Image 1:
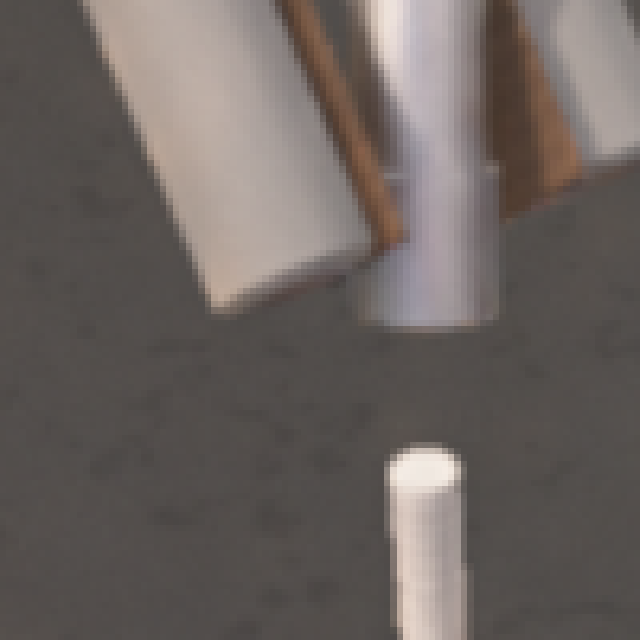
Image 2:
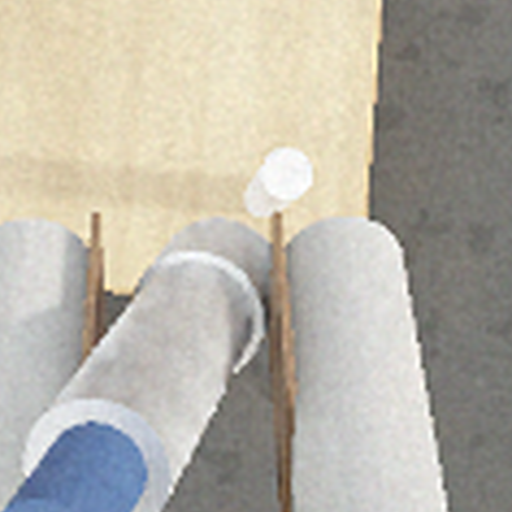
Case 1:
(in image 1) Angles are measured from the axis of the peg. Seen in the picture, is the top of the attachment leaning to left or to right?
right
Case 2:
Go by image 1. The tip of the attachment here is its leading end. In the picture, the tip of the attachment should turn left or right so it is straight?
right
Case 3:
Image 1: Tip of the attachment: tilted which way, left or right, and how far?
2° to the left
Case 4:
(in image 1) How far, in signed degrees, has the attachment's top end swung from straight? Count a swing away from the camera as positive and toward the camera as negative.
+22°
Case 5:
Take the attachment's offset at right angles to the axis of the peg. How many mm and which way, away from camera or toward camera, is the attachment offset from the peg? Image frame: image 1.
13 mm away from the camera.
